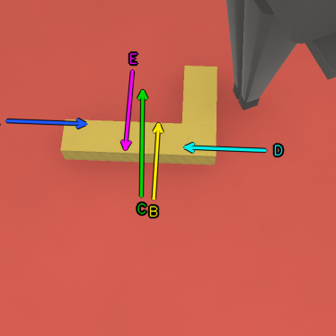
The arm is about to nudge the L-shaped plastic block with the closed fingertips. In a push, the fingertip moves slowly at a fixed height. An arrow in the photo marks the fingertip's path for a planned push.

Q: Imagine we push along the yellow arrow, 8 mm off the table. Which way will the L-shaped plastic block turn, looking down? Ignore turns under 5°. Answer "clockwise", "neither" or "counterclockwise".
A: neither

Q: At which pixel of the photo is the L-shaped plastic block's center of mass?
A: (159, 128)

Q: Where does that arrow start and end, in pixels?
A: From (153, 198) to (158, 124)
